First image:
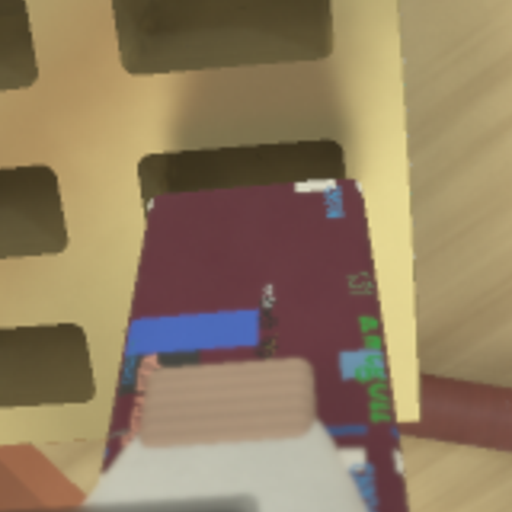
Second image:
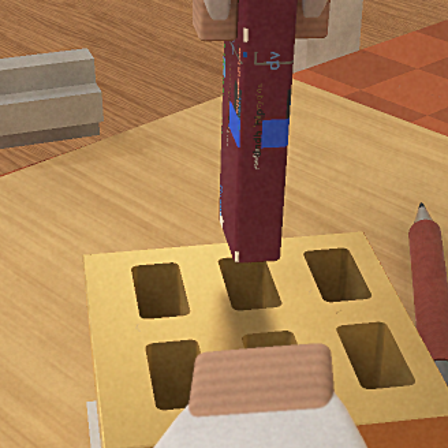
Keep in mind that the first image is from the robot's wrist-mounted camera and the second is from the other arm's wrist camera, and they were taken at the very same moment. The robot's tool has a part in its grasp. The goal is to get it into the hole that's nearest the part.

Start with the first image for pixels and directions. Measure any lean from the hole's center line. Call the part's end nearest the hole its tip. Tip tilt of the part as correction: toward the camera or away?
As correction, the tip should be tilted 2° away from the camera.

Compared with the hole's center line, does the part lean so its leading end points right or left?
left

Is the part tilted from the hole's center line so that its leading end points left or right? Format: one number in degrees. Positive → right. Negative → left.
-2

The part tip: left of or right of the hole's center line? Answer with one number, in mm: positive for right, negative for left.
2

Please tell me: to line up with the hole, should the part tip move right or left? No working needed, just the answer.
left

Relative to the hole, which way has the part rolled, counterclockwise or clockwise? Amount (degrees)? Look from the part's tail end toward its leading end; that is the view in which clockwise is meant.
0 degrees

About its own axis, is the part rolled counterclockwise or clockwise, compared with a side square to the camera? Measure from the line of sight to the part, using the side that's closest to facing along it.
counterclockwise

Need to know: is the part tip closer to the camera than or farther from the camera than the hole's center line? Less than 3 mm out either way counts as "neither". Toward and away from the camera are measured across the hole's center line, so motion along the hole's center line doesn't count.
neither
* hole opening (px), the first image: [243, 192]
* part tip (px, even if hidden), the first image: [259, 228]
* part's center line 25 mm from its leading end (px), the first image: [258, 332]
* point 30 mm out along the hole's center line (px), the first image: [232, 297]
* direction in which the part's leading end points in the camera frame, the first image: [0.07, -0.56, 0.82]
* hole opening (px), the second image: [249, 281]
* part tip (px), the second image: [248, 239]
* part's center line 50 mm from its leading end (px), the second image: [257, 48]
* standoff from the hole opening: 11 mm
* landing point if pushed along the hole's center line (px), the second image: [248, 277]
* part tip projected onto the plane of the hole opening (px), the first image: [262, 192]
